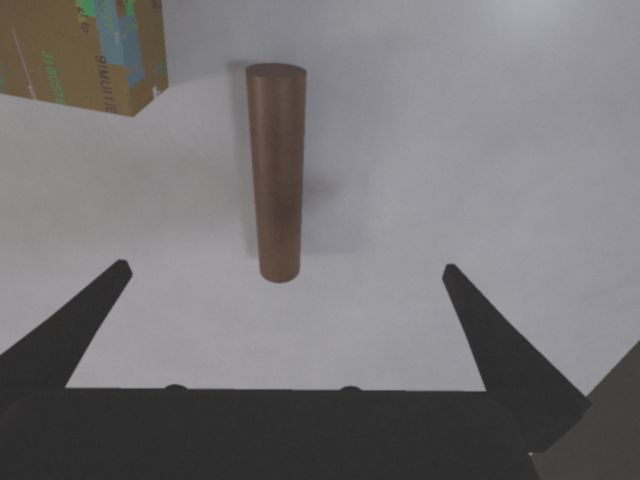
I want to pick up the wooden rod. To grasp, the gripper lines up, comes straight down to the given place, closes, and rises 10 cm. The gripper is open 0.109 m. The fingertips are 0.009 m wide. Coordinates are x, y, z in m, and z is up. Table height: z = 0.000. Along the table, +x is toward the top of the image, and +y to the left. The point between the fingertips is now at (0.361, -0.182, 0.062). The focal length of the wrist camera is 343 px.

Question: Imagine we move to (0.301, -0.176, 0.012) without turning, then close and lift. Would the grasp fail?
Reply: Yes.
